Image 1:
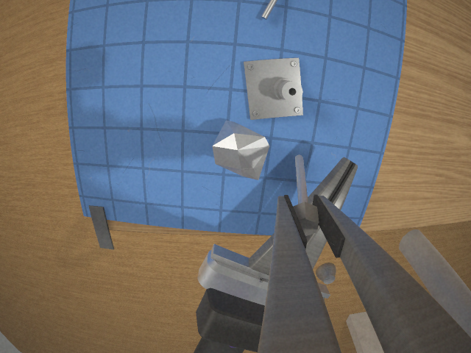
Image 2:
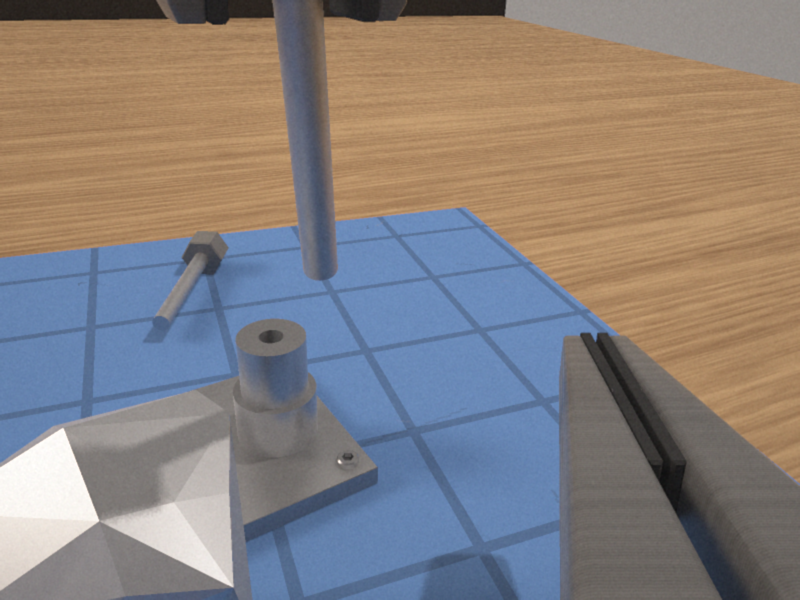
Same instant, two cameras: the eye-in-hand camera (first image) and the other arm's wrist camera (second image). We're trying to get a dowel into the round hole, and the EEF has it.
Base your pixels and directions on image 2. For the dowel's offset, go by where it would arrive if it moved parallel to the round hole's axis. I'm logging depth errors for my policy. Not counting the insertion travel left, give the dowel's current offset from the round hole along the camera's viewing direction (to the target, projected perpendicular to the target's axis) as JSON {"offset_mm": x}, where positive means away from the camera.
{"offset_mm": -40.8}
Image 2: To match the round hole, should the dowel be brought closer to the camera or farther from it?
Farther
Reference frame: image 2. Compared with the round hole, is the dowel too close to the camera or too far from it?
Too close
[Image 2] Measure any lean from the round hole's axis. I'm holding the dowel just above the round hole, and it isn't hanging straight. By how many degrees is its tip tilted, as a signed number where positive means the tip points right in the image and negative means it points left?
3°
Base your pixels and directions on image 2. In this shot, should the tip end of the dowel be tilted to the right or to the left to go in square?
It should be tilted to the left.
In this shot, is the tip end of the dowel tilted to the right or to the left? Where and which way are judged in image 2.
It's tilted to the right.
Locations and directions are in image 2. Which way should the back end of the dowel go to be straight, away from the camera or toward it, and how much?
Away from the camera, 19 degrees.
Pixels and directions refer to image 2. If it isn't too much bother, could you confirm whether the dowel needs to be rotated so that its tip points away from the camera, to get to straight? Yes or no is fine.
No
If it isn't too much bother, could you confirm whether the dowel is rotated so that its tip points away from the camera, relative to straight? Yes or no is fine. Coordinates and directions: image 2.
Yes
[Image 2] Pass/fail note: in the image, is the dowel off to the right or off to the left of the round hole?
Off to the right
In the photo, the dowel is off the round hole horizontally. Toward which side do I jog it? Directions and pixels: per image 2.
The left side
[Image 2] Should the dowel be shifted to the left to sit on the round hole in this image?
Yes
